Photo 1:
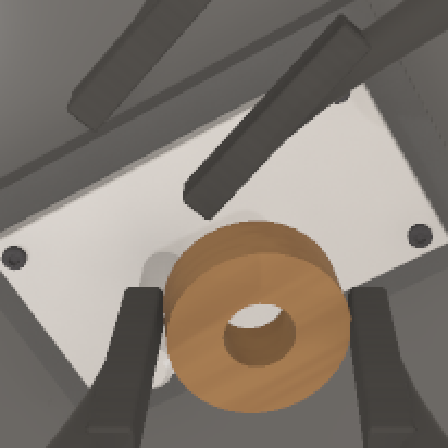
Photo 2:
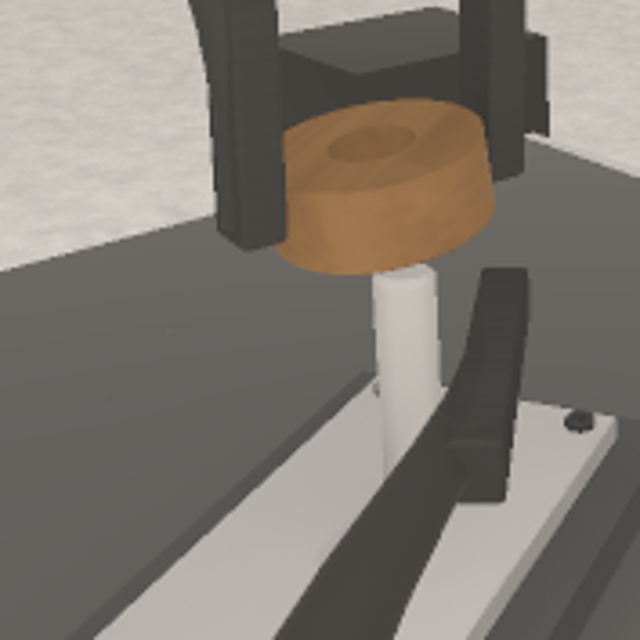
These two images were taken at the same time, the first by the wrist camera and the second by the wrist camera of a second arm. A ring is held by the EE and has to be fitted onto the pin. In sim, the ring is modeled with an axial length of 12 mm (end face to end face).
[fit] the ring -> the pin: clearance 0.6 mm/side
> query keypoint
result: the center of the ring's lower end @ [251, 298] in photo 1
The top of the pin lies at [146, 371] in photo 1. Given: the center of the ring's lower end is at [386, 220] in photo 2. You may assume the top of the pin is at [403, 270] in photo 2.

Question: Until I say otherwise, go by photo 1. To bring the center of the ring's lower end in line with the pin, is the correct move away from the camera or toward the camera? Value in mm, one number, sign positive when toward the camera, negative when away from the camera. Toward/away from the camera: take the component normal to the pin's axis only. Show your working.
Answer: Photo 1: leading end at [251, 298], pin at [146, 371]
Photo 2: leading end at [386, 220], pin at [403, 270]
Let g be the gap along the axis, d the offset away from photo 1's camera, and s the offset to the right in photo 1
s ≈ 17.7 mm
In photo 1 it looks -15.0 mm out along the axis: 0.58 g + 0.81 d - 0.06 s = -15.0
In photo 2 it looks 6.9 mm out along the axis: 0.92 g + 0.36 d - 0.16 s = 6.9
Solving: g = 24.1 mm, d = -34.4 mm
Answer: -34.4
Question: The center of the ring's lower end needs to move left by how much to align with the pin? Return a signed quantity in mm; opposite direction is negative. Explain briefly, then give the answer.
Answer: Leading end at [251, 298], pin at [146, 371]
Gap along the axis ≈ 24.2 mm
Pushed straight on, it lands at [253, 233]
Its miss has a component of 89.4 px right
Scale that way ≈ 5.04 px/mm
Offset = 89.4 / 5.04 = 17.7 mm
Answer: +17.7
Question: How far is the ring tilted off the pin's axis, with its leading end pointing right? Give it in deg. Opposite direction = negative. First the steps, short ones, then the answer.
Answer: Leading end at [251, 298]
10 mm back along its center line: [258, 330]
If it were straight, that would be at [249, 330]
The difference has a component of 8.6 px right
At about 6.11 px/mm, that's 8.6 / 6.11 = 1.4 mm
Its tail end leans asin(1.4 / 10) = 8° that way, so its leading end points left
Answer: -8
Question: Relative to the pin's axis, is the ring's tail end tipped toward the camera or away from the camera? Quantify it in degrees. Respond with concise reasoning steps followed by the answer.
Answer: Leading end at [251, 298]
10 mm back along its center line: [258, 330]
If it were straight, that would be at [249, 330]
The difference has a component of 1.3 px toward the camera
At about 5.23 px/mm, that's 1.3 / 5.23 = 0.2 mm
Its tail end leans asin(0.2 / 10) = 1° that way, so its leading end points away from the camera
Answer: toward, 1 degree
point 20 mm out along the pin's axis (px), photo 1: [134, 433]
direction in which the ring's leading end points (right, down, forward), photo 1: [-0.14, -0.39, 0.91]
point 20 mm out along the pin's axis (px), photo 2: [398, 158]
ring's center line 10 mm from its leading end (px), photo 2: [373, 154]
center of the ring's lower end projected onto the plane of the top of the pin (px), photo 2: [394, 379]
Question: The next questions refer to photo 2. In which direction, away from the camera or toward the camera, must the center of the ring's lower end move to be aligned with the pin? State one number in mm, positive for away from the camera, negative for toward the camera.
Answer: +38.7
